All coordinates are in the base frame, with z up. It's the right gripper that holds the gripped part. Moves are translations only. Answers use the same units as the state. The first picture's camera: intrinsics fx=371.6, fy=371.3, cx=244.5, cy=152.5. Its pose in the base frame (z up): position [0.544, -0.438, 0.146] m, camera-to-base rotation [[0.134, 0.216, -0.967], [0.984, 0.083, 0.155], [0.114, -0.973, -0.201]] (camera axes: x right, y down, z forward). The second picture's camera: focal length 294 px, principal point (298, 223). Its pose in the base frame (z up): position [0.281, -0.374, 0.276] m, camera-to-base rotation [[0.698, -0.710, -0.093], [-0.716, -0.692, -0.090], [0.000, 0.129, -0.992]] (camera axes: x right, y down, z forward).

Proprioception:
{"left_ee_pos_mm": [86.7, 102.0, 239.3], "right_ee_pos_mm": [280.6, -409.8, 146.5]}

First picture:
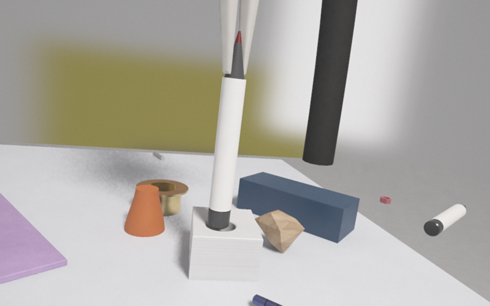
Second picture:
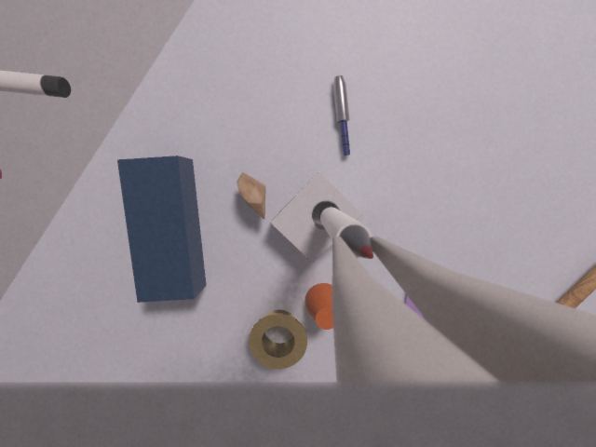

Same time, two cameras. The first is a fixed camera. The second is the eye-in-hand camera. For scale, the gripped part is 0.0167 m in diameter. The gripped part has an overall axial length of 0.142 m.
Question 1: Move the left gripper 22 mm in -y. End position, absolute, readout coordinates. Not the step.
[86.7, 80.0, 239.3]

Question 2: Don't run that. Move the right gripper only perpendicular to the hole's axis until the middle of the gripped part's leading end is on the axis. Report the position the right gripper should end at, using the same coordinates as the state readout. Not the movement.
[279.2, -407.5, 146.5]
